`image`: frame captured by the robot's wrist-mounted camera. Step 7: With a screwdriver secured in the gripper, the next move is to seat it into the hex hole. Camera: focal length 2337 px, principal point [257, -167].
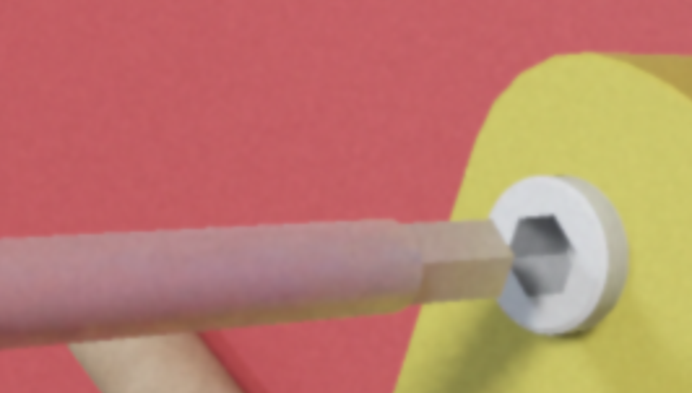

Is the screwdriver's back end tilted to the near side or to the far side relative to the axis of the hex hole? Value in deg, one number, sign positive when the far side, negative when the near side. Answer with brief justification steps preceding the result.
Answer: If it were straight, the screwdriver would be seen about 39° from end-on
It's seen about 39° from end-on
Its back end leans 39 - 39 = 0°
Final answer: 0
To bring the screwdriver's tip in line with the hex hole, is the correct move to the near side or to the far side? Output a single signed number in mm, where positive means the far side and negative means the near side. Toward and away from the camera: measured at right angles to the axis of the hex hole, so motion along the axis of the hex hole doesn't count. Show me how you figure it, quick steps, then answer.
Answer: Tip at [482, 259], hex hole at [540, 255]
Gap along the axis ≈ 6.5 mm
Pushed straight in, it lands at [540, 255]
Its miss has a component of 0.2 px to the far side
Scale that way ≈ 11.26 px/mm
Offset = 0.2 / 11.26 = 0.0 mm
Final answer: 0.0
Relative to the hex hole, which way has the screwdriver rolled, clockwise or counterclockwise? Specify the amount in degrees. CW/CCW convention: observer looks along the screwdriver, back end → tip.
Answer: 0 deg
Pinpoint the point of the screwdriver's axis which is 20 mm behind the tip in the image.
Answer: [282, 274]
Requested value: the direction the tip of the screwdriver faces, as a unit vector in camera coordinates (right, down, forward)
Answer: [0.70, 0.08, 0.71]
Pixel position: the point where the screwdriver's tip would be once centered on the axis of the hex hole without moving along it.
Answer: [482, 259]
